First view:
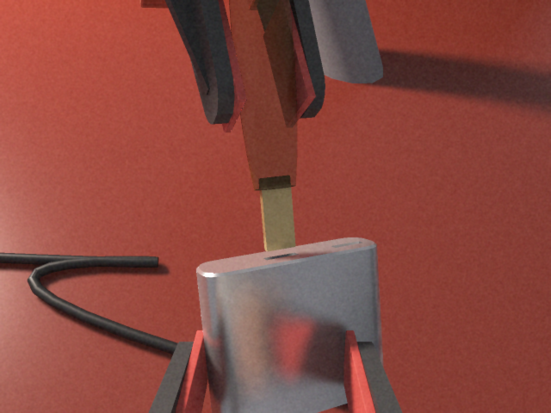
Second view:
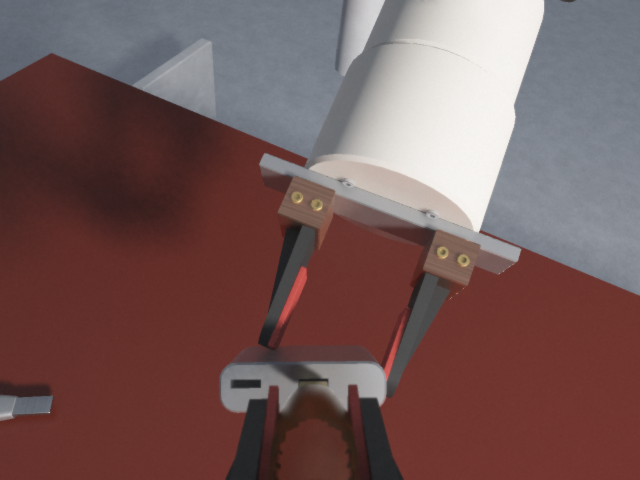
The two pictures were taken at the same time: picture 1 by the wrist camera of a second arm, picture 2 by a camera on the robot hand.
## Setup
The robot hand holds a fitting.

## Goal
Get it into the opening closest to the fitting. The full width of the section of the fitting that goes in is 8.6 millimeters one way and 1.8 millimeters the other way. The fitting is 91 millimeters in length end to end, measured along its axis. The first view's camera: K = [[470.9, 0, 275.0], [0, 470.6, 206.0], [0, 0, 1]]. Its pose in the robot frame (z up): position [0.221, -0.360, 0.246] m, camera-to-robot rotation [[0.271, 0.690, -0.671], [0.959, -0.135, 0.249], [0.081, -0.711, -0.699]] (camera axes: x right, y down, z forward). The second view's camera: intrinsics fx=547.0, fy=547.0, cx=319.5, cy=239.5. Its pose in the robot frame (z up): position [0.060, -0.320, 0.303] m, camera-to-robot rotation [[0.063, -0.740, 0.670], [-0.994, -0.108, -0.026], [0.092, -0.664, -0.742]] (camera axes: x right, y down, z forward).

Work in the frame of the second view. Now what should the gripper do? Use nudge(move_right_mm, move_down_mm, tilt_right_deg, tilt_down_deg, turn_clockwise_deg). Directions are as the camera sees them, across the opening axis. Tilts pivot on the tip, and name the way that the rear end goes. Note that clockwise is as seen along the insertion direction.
nudge(0.0, 0.0, 0, 0, 0)
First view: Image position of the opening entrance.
x=280, y=256
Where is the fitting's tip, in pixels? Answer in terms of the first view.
x=280, y=248
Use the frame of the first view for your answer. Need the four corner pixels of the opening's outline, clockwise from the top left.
x=263, y=258, x=294, y=252, x=298, y=254, x=266, y=260
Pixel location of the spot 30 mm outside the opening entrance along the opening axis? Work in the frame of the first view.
x=272, y=148
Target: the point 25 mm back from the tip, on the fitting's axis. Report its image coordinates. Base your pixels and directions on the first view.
x=272, y=158
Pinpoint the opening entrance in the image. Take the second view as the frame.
x=313, y=383
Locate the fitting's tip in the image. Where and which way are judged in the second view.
x=313, y=384
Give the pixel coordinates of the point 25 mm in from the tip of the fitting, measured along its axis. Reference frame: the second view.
x=313, y=401
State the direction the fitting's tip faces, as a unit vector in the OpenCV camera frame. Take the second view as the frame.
[-0.01, 0.08, 1.00]
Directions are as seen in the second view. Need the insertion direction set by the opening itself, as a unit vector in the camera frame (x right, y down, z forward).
[-0.01, 0.08, 1.00]
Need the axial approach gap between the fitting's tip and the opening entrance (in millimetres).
2.2
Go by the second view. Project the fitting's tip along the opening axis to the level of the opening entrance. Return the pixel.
x=313, y=383
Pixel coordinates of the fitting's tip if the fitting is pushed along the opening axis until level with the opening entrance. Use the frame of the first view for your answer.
x=280, y=256
